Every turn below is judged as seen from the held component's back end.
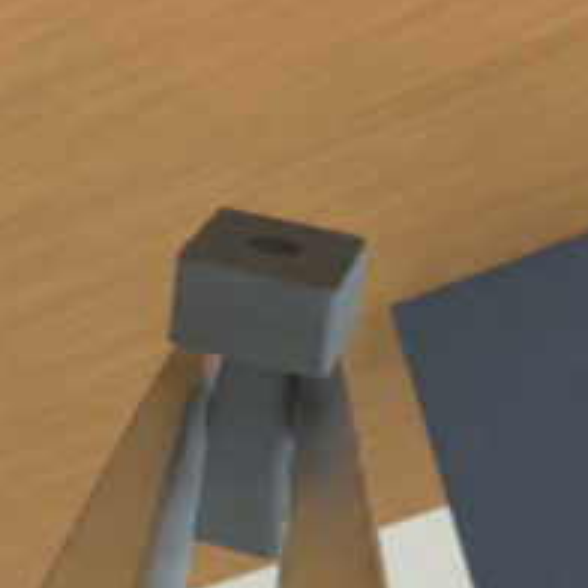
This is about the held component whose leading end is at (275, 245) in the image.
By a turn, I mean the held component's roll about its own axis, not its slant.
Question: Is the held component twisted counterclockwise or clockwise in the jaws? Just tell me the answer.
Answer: Counterclockwise
